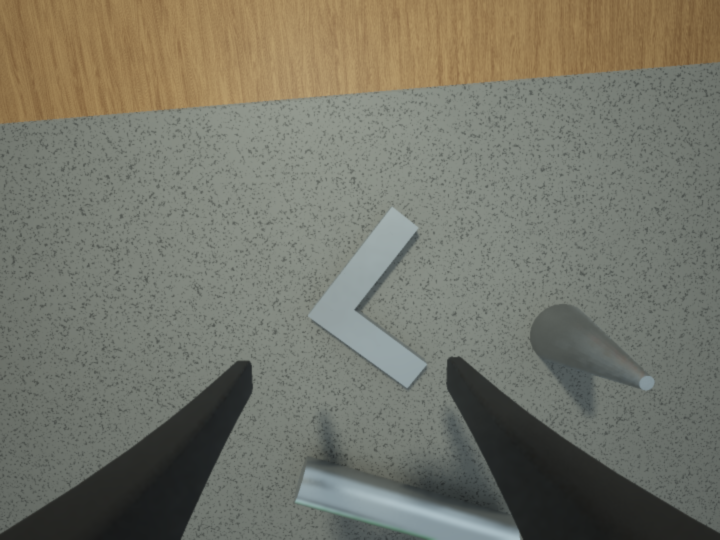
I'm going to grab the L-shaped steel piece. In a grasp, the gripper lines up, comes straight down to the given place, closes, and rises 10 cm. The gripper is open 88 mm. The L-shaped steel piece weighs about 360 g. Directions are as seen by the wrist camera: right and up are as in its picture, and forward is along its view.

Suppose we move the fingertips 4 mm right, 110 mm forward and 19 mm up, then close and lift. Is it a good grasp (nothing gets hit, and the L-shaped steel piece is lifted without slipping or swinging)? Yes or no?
Yes

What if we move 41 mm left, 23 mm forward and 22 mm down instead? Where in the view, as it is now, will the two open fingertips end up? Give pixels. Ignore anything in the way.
[185, 405] and [356, 401]

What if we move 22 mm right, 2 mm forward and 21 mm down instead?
[302, 420] and [493, 416]

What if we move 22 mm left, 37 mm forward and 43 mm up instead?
[232, 279] and [391, 277]

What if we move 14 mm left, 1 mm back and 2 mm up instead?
[220, 372] and [416, 369]

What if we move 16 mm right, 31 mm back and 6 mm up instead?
[270, 384] and [508, 379]

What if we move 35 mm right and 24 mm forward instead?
[333, 362] and [501, 359]

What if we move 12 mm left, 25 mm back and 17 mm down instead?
[200, 439] and [429, 433]

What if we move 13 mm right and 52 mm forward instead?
[300, 350] and [447, 347]
